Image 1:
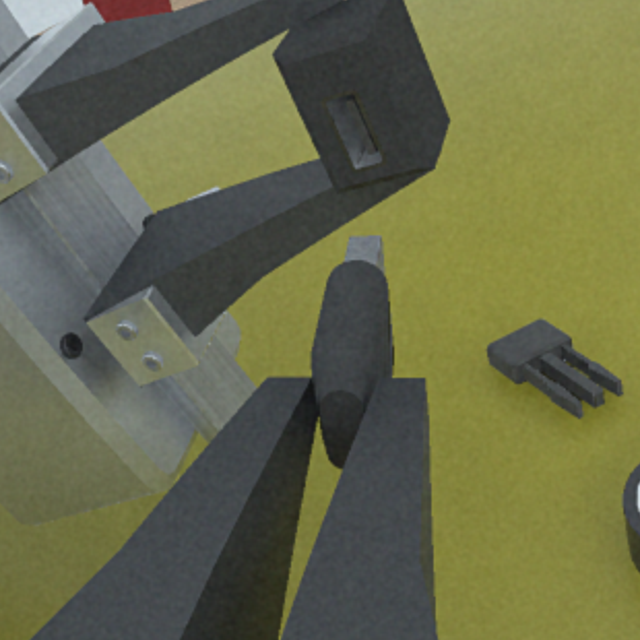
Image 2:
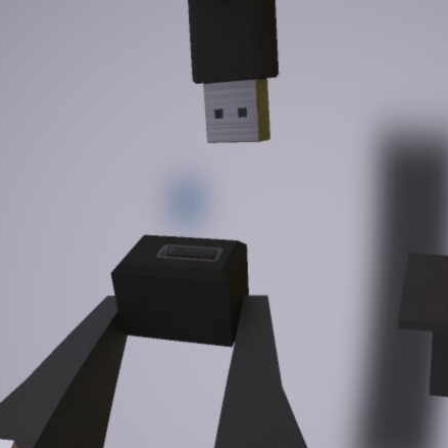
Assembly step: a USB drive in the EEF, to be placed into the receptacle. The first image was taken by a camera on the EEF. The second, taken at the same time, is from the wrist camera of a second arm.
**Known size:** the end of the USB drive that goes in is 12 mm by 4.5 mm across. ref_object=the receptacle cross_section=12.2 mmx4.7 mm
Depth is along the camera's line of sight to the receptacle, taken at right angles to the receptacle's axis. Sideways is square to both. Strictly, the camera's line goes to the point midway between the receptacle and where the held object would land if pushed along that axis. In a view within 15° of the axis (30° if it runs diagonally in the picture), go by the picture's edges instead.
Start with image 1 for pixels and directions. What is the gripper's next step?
Tilt the USB drive's back end 4° left and 10° farther from the camera, pivoting on its leading end. Twist it 17° counterclockwise, as seen from its back end. Move the USB drive 9.6 mm left and 5.8 mm closer to the camera. Then guide it straight in.
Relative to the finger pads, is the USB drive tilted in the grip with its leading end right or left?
Left
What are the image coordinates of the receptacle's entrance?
(354, 131)
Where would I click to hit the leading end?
(369, 274)
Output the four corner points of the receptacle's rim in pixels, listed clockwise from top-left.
(325, 101), (353, 93), (383, 161), (355, 169)
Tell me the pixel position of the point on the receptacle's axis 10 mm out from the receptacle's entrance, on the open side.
(338, 165)
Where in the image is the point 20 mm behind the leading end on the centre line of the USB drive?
(356, 354)
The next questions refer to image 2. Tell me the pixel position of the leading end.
(238, 141)
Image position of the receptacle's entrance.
(189, 252)
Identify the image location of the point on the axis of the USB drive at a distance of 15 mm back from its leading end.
(233, 64)
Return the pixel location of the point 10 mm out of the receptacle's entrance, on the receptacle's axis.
(185, 209)
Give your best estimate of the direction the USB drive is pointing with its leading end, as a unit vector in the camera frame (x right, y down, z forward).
[0.04, 0.92, 0.39]
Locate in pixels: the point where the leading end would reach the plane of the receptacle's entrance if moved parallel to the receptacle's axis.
(242, 248)
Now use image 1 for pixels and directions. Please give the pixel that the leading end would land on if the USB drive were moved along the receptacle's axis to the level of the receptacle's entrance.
(400, 184)
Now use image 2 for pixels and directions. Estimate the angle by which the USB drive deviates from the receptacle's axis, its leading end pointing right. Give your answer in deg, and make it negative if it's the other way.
1
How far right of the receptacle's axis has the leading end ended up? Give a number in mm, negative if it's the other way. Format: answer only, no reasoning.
11.2
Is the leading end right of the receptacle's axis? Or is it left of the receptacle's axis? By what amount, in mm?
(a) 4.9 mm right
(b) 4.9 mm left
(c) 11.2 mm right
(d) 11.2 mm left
c
